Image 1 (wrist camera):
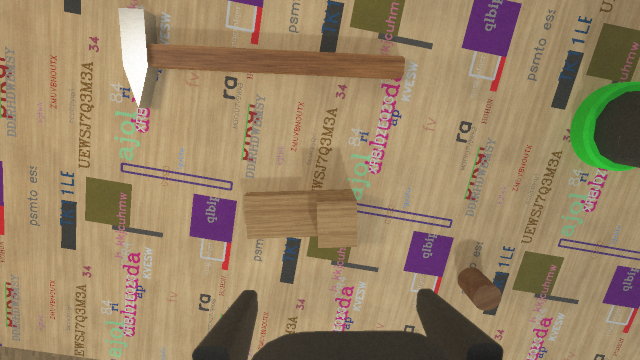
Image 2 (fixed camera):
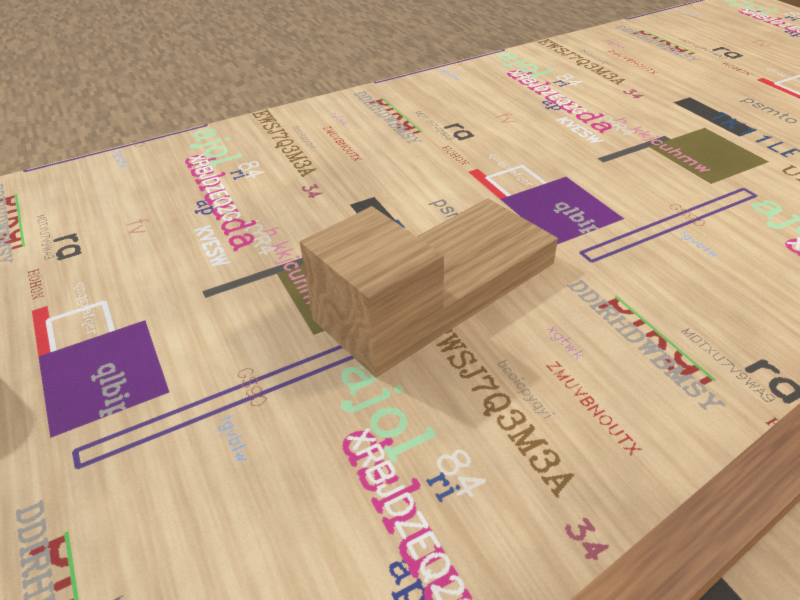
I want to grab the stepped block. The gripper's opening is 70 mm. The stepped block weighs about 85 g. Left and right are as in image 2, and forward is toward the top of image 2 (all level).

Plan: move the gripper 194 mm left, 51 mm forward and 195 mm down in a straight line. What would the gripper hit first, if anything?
Nothing
